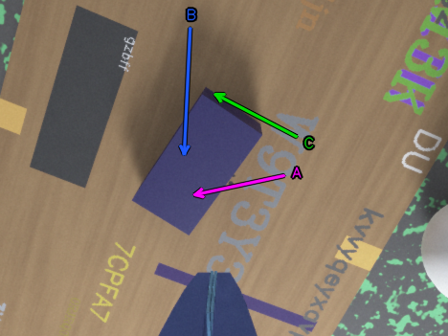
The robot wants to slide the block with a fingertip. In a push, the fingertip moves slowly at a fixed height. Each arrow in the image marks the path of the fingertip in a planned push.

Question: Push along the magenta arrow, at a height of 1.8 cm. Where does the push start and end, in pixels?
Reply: From (283, 175) to (194, 194)

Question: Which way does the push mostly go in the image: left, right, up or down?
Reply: left

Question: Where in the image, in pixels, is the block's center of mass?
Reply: (197, 161)

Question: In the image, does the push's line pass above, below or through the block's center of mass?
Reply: Below it

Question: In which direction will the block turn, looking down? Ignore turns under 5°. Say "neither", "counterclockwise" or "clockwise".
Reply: clockwise
